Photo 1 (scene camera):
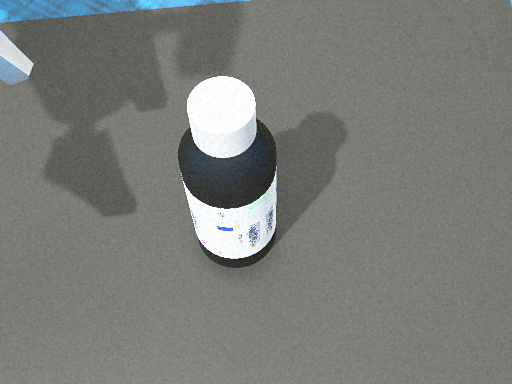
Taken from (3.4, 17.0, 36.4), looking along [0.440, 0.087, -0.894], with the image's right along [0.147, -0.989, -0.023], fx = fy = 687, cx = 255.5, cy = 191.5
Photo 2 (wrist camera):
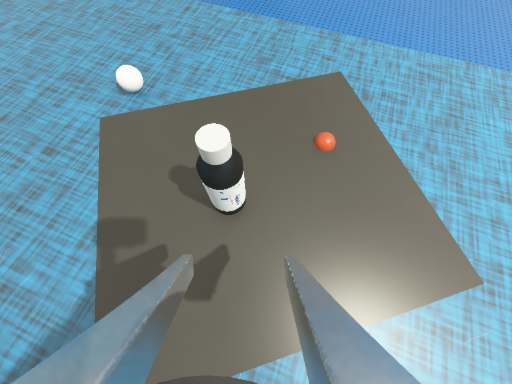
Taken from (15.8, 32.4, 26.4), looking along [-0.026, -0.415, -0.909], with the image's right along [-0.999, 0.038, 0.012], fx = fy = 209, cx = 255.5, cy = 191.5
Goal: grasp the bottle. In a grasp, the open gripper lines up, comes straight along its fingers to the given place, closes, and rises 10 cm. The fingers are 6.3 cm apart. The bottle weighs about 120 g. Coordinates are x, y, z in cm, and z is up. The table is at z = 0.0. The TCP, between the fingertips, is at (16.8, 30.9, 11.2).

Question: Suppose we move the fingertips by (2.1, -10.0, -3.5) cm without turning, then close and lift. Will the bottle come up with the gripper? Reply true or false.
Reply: true

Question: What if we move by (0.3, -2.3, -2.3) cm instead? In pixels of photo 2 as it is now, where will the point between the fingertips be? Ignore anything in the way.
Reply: (237, 239)

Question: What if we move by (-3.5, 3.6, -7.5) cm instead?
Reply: (280, 311)
